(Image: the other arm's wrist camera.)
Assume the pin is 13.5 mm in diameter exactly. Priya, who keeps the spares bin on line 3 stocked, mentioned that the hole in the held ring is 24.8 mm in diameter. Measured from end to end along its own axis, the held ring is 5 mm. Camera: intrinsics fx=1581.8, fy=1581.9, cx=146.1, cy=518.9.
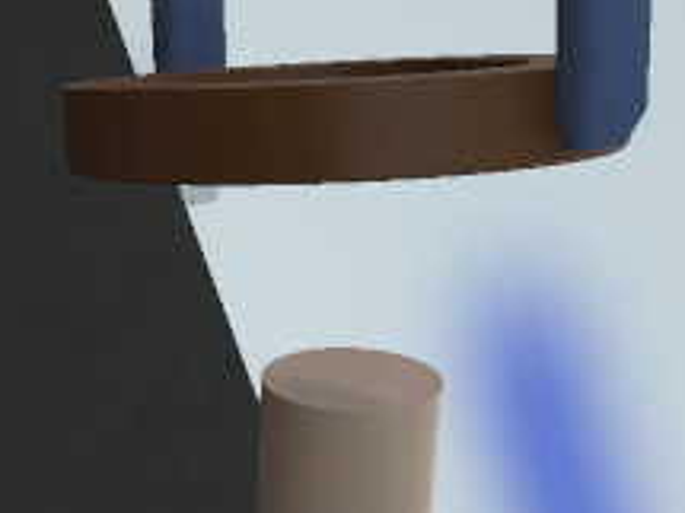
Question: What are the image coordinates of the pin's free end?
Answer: (351, 378)

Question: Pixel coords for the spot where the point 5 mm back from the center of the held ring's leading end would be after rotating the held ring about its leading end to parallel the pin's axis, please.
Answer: (346, 78)

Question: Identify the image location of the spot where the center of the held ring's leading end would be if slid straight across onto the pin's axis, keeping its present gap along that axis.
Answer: (366, 141)

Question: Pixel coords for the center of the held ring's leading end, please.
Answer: (342, 154)

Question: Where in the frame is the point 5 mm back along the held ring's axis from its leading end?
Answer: (341, 77)

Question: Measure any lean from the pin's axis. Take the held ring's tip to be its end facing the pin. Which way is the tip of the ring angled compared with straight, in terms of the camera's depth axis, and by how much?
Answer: Toward the camera, 8°

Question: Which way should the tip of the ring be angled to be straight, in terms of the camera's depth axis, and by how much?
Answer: Away from the camera, 8°

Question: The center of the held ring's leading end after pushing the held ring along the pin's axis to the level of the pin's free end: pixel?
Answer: (329, 398)

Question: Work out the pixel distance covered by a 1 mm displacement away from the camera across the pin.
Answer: 4.7

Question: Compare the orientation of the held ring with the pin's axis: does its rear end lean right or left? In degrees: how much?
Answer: left, 4 degrees

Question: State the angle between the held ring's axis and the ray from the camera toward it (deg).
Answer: 85 degrees

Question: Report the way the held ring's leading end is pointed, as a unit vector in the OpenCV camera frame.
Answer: [0.05, 0.95, 0.30]

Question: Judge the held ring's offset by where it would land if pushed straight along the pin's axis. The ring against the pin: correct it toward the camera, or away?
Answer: away

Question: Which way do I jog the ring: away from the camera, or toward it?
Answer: away

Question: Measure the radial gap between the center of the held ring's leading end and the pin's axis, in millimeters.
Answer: 4.6 mm
